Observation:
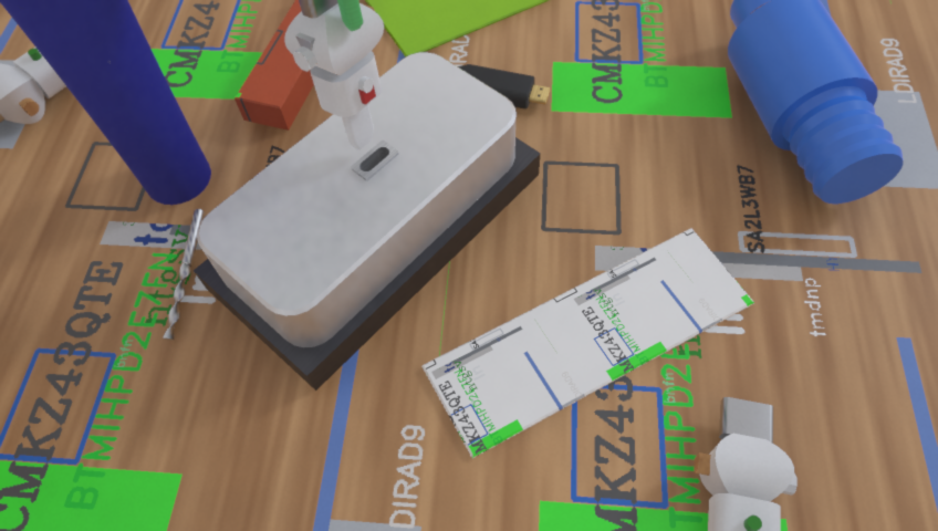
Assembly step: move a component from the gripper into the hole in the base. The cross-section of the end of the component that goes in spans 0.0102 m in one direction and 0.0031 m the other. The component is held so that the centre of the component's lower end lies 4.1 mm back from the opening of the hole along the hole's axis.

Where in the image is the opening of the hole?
[374, 159]

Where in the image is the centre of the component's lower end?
[363, 143]

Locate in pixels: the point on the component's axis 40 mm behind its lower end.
[333, 30]

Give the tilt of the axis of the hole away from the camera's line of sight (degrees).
40°

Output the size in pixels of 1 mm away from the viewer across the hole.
2.5

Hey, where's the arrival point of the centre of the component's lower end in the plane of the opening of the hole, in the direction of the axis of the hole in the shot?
[365, 152]

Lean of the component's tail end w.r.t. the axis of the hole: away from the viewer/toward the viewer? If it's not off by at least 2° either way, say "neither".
Away

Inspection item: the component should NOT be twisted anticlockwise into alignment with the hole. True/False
True

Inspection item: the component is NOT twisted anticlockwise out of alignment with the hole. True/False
False

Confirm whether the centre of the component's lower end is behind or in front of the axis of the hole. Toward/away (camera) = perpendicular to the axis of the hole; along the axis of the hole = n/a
Behind
